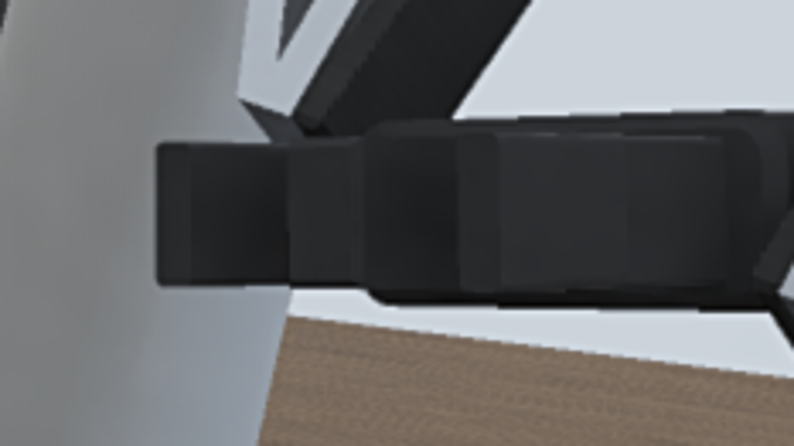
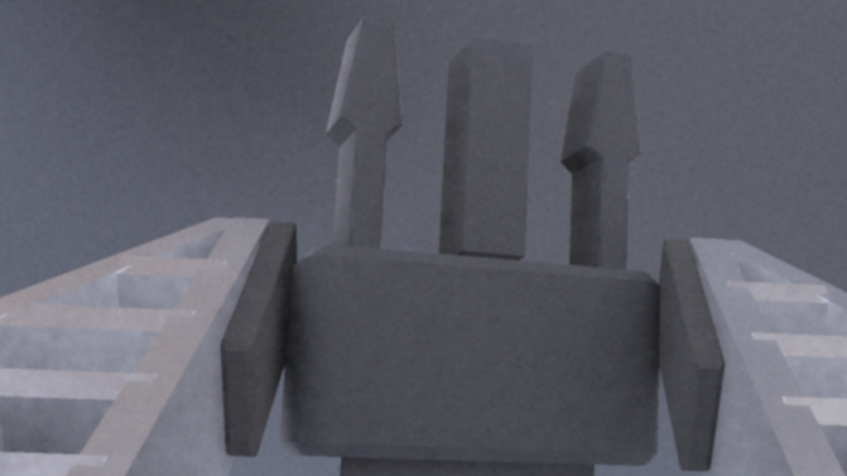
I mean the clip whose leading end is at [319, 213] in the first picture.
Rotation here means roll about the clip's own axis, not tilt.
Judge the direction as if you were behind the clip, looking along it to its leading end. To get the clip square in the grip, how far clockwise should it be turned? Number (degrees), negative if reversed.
-16
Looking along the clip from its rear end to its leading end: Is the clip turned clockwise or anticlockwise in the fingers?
Clockwise
